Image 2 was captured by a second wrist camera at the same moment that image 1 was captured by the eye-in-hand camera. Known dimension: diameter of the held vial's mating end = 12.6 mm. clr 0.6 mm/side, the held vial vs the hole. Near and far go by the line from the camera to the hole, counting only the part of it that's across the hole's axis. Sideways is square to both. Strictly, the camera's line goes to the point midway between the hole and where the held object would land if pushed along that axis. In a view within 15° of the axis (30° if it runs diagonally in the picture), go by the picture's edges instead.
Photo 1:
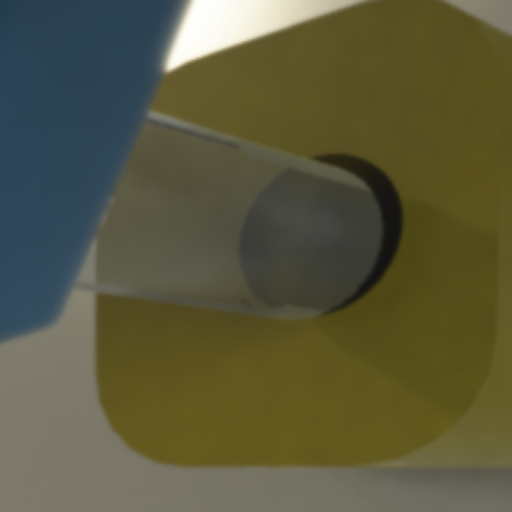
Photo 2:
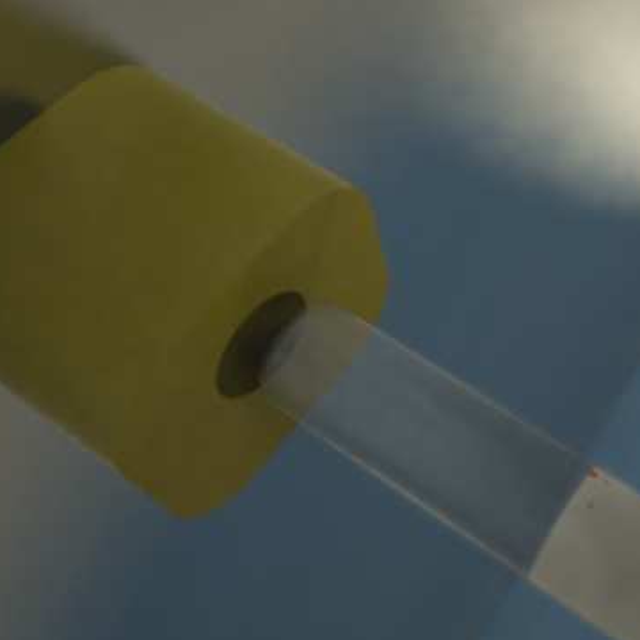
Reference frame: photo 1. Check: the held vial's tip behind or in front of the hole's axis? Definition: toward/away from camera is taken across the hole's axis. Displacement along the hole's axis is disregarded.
in front
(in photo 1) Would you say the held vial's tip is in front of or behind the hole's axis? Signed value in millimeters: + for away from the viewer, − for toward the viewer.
-1.8
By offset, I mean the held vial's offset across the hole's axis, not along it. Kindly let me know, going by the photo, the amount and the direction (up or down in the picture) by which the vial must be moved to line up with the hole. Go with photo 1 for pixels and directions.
Up, 0.8 mm
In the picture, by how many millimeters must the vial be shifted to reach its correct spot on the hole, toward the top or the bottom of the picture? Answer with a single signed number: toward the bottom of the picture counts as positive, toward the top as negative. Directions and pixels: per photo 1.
-0.8 mm
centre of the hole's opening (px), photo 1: (316,236)
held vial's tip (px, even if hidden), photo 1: (307,244)
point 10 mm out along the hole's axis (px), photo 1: (253,221)
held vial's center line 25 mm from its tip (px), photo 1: (124,204)
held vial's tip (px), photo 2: (297,348)
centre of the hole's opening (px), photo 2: (263,344)
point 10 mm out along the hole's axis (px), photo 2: (332,390)
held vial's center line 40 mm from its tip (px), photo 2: (607,551)
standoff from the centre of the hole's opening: 4.1 mm
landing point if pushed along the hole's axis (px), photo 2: (269,330)
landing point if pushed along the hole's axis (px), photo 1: (332,250)
